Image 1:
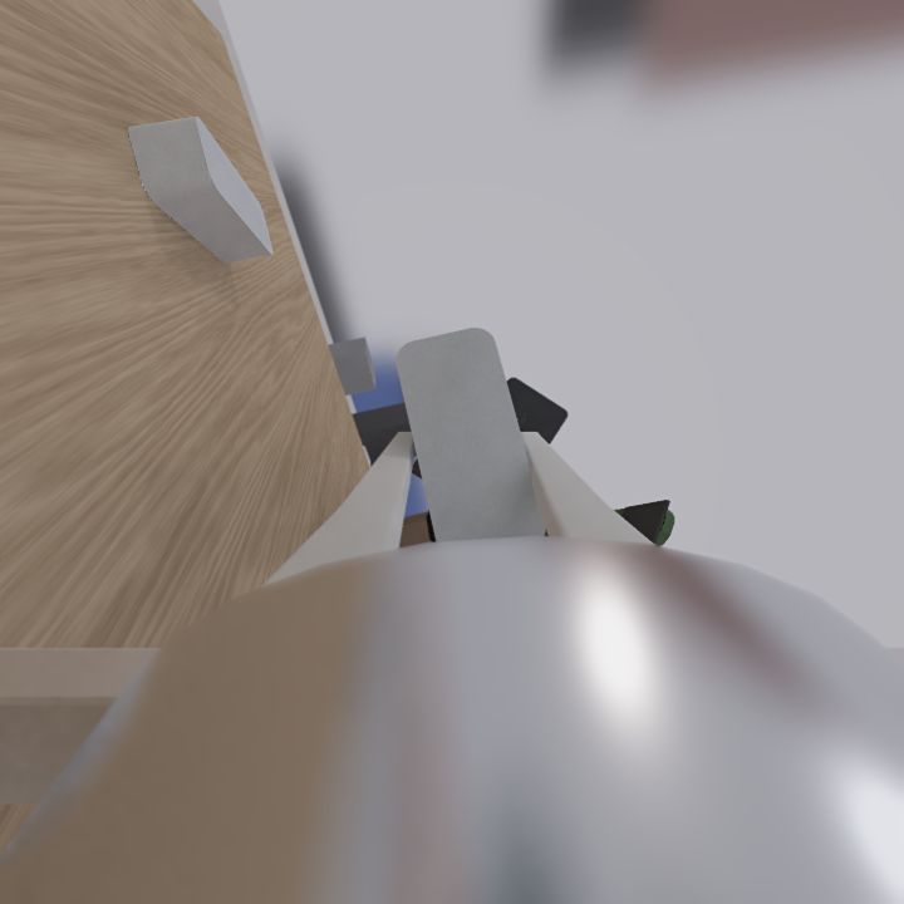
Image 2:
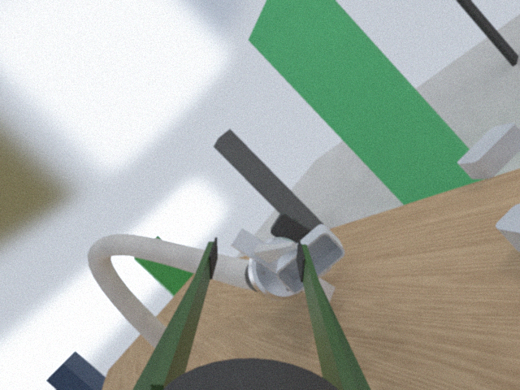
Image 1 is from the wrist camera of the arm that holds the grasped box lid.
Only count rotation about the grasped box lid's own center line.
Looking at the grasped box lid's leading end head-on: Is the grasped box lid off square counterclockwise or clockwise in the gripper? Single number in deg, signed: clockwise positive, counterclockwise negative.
13.4
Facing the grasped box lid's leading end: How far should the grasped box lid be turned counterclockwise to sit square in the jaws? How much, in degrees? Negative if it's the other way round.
13.4
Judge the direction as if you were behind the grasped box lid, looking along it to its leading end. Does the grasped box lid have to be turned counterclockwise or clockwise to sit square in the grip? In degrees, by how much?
13.4° clockwise
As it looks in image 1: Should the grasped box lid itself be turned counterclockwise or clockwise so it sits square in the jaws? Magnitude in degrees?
13.4° clockwise
